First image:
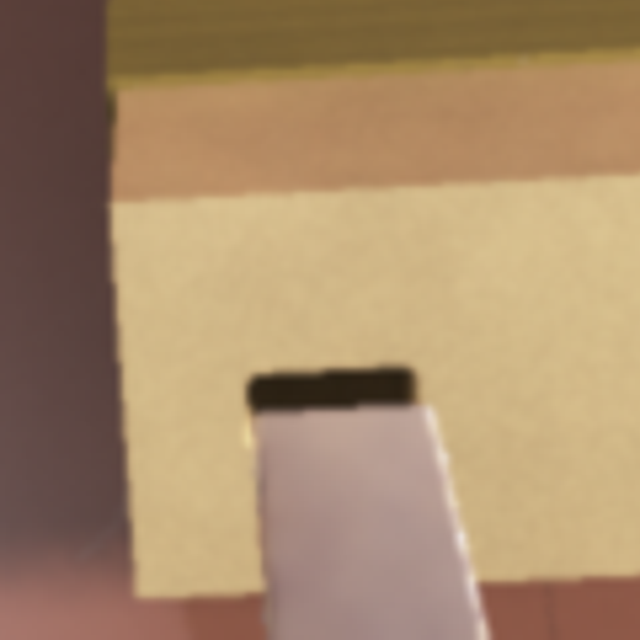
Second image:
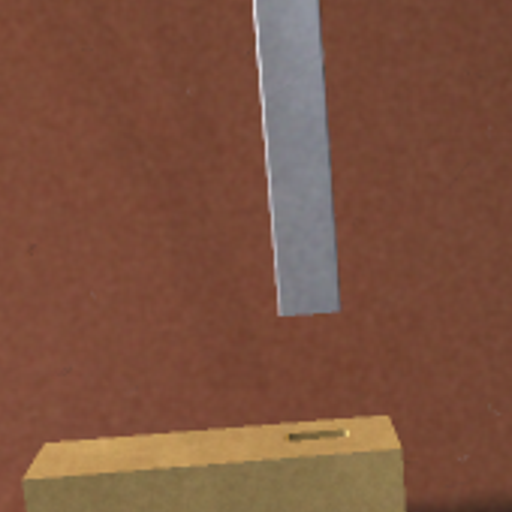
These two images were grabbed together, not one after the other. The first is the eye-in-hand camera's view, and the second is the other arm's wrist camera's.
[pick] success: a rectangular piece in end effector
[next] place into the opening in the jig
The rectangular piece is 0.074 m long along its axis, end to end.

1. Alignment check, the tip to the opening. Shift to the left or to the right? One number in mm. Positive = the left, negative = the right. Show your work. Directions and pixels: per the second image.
Tip at [309, 312], opening at [317, 435]
Gap along the axis ≈ 27.1 mm
Pushed straight in, it lands at [320, 444]
Its miss has a component of 2.4 px to the right
Scale that way ≈ 4.81 px/mm
Offset = 2.4 / 4.81 = 0.5 mm
=> 0.5

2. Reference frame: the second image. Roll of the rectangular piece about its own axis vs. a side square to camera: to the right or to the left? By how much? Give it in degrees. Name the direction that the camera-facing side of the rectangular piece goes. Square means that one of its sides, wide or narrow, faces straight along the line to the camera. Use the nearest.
1° right

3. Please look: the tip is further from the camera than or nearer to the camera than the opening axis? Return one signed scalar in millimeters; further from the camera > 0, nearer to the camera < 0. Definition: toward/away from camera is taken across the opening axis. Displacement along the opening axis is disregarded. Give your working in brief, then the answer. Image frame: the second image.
The second image: tip at [309, 312], opening at [317, 435]
The first image: tip at [344, 453], opening at [333, 413]
Let g be the gap along the axis, d the offset away from the second image's camera, and s the offset to the right in the second image
s ≈ 0.5 mm
In the second image it looks 24.5 mm out along the axis: 0.97 g + 0.23 d = 24.5
In the first image it looks 2.6 mm out along the axis: 0.37 g + 0.92 d - 0.1 s = 2.6
Solving: g = 27.2 mm, d = -8.0 mm
=> -8.0

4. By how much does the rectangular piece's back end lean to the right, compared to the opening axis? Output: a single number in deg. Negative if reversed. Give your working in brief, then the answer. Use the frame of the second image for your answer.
Tip at [309, 312]
50 mm back along its center line: [289, 46]
If it were straight, that would be at [289, 46]
The difference has a component of 0.0 px to the left
At about 5.31 px/mm, that's 0.0 / 5.31 = 0.0 mm
Its back end leans asin(0.0 / 50) = 0° that way
=> 0

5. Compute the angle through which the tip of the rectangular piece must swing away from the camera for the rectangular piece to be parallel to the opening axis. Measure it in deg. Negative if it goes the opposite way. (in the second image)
0
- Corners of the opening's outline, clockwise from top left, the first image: [244, 373], [417, 364], [423, 453], [250, 461]
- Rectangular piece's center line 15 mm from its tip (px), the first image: [359, 550]
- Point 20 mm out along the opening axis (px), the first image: [350, 524]
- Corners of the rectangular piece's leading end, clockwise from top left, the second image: [278, 312], [340, 307], [342, 311], [278, 316]
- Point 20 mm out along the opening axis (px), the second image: [309, 340]
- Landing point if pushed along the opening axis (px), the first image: [322, 312]

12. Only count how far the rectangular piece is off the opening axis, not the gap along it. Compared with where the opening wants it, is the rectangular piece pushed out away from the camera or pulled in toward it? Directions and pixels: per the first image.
Pulled in

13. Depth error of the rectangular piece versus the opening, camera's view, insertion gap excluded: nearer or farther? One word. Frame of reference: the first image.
nearer
